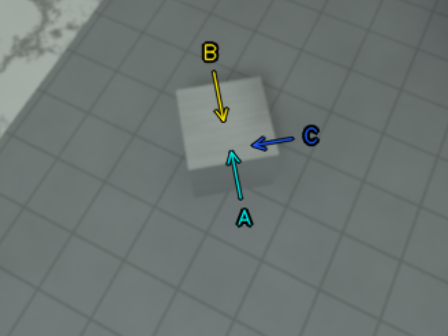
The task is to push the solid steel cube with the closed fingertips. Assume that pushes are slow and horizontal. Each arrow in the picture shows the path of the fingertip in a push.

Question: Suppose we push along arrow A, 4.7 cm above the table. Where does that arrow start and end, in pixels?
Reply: From [240, 198] to [231, 152]

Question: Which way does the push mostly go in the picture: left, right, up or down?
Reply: up

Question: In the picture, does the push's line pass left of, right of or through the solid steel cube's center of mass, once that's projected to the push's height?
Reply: Through it

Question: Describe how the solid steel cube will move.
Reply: It slides along with almost no turn.
